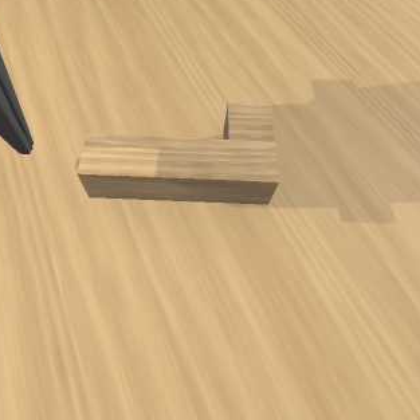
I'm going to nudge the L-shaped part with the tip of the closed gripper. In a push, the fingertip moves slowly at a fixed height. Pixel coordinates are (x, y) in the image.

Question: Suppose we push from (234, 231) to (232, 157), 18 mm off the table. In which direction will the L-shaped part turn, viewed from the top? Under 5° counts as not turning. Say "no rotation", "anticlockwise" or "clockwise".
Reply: anticlockwise
